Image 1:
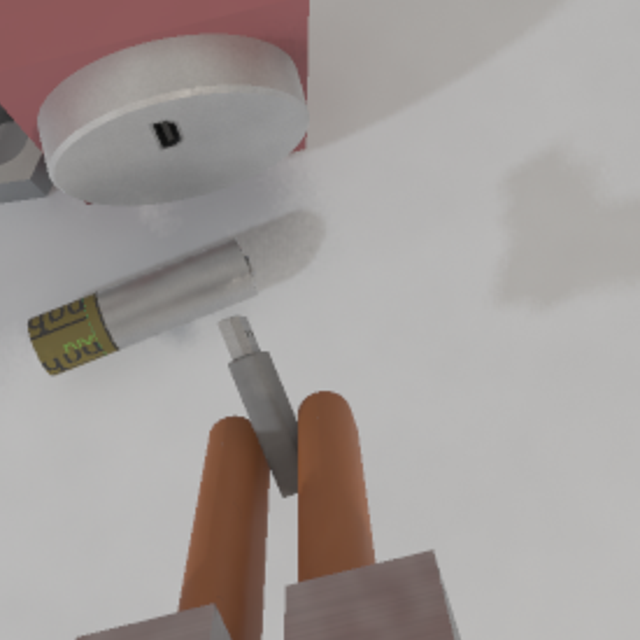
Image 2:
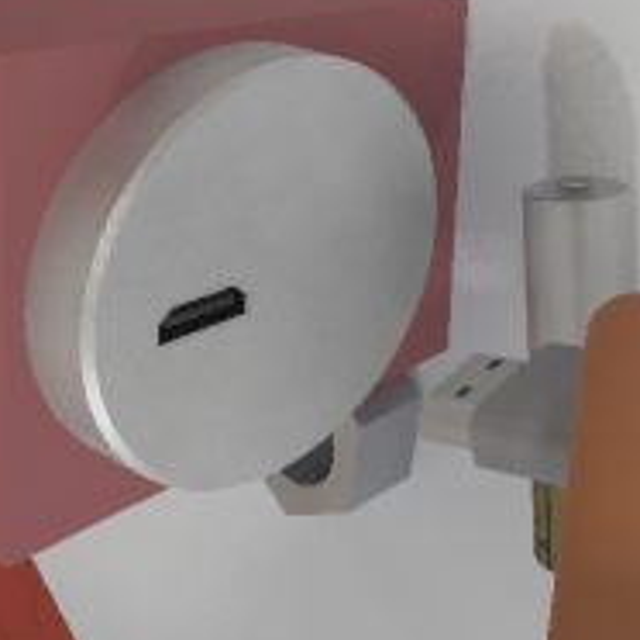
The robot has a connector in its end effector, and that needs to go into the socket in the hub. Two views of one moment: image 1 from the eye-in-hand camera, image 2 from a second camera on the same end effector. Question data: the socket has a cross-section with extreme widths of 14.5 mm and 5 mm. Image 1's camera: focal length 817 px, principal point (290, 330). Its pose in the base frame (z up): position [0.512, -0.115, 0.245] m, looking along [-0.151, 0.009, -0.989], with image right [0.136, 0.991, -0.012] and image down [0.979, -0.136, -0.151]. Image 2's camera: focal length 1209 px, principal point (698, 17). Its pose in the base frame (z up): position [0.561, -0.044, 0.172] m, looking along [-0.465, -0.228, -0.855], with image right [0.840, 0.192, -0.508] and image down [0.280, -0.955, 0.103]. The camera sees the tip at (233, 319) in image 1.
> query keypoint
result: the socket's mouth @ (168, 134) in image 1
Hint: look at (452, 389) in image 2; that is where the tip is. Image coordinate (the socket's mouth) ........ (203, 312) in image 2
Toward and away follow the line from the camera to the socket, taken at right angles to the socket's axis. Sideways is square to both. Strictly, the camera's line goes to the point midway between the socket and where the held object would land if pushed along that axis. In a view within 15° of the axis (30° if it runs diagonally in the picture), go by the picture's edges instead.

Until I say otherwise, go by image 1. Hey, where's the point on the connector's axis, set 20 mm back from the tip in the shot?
(267, 403)
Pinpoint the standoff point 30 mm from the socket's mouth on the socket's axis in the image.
(199, 257)
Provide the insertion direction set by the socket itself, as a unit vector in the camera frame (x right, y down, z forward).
[-0.25, -0.96, 0.15]
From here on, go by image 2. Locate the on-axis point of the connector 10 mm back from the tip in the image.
(521, 402)
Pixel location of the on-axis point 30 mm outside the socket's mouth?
(358, 379)
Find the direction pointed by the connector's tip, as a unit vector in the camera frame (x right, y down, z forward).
[-0.90, -0.02, 0.44]
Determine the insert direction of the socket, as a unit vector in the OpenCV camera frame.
[-0.86, -0.16, 0.49]
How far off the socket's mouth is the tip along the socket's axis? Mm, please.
45.6 mm
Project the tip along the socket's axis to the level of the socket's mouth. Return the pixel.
(204, 286)
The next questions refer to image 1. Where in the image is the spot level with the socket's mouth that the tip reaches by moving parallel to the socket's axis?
(184, 129)
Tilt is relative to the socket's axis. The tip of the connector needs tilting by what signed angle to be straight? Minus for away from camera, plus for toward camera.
-4°
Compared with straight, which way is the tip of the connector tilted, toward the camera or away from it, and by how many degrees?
Toward the camera, 4°
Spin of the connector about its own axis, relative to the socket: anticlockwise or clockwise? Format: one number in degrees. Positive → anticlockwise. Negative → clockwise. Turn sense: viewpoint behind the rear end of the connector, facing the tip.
9
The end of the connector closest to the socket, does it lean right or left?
It leans left.
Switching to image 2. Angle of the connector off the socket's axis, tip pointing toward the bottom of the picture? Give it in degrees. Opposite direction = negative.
9
